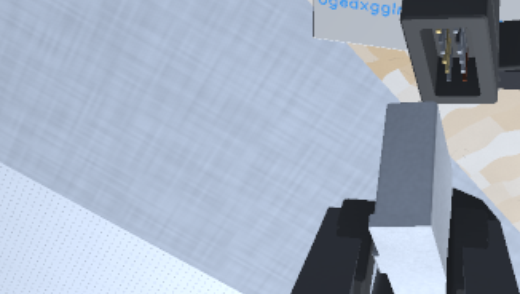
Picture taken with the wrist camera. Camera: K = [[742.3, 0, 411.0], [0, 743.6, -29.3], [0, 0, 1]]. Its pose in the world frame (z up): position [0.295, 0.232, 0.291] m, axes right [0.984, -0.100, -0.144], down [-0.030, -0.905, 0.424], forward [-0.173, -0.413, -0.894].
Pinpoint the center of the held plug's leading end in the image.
(421, 138)
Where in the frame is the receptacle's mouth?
(451, 64)
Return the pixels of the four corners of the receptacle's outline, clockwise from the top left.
(418, 28), (470, 27), (481, 96), (435, 96)
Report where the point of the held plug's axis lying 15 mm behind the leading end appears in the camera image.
(415, 218)
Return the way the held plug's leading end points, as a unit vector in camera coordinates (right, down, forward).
[0.07, -0.68, 0.73]
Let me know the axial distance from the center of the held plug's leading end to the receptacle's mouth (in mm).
13
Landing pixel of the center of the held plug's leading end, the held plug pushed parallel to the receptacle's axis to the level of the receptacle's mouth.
(426, 77)
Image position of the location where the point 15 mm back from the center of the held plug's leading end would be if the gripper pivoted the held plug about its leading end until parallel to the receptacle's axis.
(413, 222)
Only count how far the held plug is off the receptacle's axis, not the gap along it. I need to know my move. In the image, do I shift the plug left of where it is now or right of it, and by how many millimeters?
Right of it, 4 mm
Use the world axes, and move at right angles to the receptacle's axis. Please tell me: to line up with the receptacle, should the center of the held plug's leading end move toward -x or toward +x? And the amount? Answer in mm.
5 mm +x
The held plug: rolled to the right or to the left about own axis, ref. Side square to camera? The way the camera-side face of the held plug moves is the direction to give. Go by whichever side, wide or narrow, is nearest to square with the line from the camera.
Left
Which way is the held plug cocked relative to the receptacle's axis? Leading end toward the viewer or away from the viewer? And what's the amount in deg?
6° away
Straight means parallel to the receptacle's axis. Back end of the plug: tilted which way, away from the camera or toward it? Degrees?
Toward the camera, 6°
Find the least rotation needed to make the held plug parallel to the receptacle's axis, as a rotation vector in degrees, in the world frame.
[6, -2, -1]
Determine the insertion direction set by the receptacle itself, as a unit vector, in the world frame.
[0.00, 0.40, -0.92]
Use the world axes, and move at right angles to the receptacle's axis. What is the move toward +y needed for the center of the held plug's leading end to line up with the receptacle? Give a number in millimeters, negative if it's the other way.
4
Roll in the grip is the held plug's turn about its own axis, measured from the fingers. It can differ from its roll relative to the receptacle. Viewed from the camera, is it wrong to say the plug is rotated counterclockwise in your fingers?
No
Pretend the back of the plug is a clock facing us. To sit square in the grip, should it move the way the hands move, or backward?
It should move the way the hands move, 11°.
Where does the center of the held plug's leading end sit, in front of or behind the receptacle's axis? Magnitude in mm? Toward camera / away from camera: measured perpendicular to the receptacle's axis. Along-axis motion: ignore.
5 mm behind
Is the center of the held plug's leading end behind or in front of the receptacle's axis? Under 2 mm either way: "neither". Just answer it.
Behind
